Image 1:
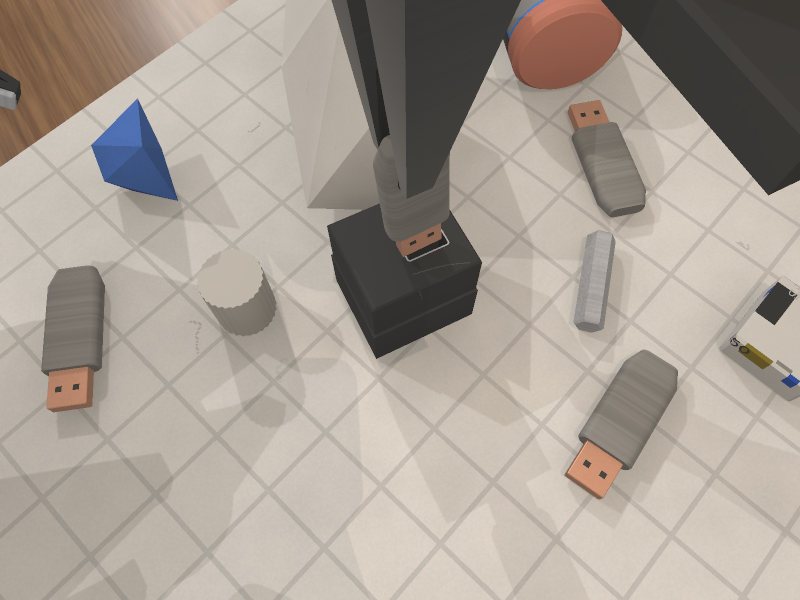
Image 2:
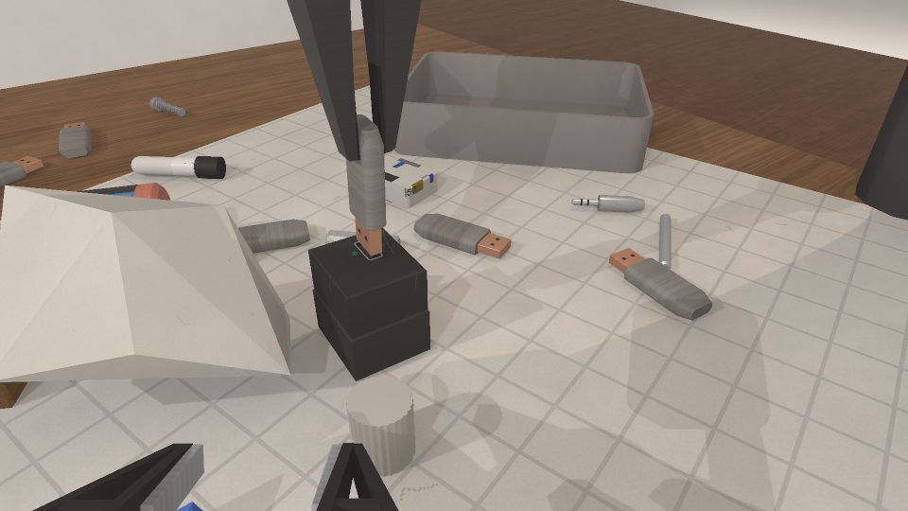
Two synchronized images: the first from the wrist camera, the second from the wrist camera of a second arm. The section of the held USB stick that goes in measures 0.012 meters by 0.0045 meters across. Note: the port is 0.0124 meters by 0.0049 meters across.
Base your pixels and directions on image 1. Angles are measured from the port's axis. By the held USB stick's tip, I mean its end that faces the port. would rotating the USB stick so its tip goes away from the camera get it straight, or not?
no

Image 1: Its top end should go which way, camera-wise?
Away from the camera.

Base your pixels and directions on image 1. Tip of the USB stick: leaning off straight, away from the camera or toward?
Away

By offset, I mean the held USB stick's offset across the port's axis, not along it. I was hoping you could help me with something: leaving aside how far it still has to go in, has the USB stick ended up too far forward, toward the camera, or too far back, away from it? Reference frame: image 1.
forward

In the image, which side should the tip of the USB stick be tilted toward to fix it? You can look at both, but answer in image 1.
Left

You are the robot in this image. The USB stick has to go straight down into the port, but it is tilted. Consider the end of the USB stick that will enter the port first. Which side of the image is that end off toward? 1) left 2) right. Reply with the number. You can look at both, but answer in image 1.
2

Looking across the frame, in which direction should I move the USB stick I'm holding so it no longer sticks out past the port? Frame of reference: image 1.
To the right.

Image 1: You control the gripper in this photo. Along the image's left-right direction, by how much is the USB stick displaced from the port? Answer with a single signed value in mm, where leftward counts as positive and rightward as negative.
+2 mm

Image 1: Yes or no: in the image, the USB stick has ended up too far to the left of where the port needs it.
Yes
